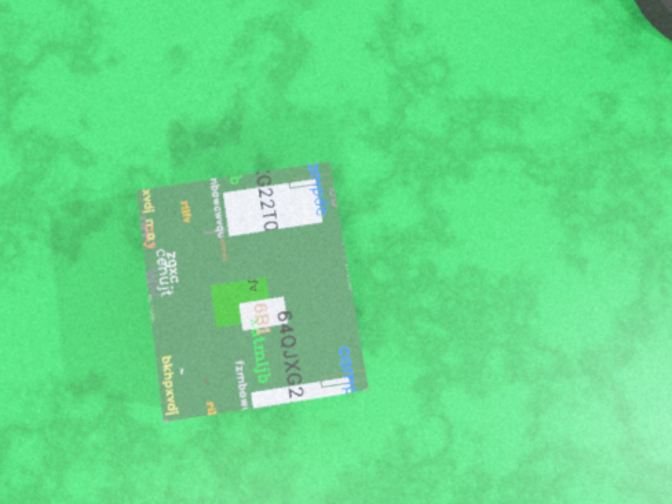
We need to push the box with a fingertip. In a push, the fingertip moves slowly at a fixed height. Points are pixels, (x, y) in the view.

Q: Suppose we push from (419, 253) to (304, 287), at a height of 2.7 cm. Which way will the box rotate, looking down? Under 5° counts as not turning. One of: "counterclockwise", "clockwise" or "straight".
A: straight
